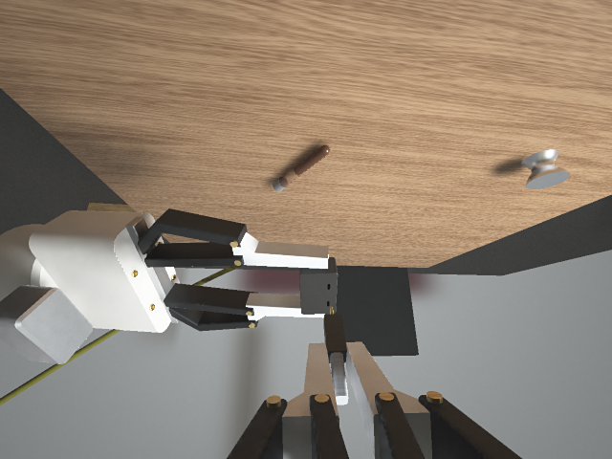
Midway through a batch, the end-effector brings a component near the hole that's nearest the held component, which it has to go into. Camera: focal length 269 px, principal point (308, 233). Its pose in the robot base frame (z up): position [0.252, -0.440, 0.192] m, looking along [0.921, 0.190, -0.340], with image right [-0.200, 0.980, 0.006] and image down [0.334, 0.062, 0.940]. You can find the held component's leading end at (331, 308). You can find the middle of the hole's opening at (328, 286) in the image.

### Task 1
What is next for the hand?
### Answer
It's lined up and straight, so slide it straight in.
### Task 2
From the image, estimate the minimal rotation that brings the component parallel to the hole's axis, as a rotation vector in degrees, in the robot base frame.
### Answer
[0, 0, 0]
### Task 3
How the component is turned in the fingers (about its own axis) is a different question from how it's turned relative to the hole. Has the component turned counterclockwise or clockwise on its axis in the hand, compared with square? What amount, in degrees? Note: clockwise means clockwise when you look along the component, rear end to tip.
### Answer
Unclear from this view: probably between 18.0° clockwise and 24.0° counterclockwise. I'd look again from closer, or from another side.
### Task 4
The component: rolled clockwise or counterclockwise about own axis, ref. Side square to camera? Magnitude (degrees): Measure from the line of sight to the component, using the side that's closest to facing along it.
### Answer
Hard to tell from this view: probably between 36.0° clockwise and 6.0° counterclockwise. A closer look or another angle would help.
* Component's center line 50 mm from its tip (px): (340, 395)
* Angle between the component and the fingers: 37.5°
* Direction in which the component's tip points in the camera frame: [-0.02, -0.56, 0.83]
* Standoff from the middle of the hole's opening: 18.8 mm
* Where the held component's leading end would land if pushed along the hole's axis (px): (328, 286)
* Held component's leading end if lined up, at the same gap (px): (331, 308)
